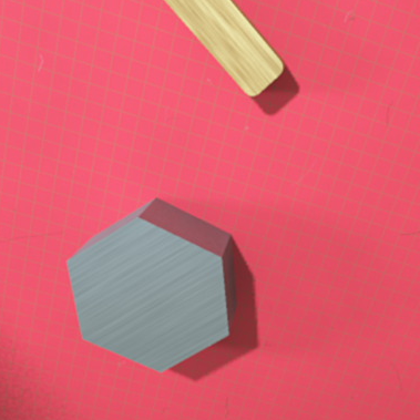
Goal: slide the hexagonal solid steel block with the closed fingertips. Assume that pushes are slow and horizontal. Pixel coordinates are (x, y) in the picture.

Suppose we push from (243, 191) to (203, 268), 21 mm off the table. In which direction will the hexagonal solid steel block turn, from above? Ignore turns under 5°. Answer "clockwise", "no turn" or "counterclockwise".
clockwise

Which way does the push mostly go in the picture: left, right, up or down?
down
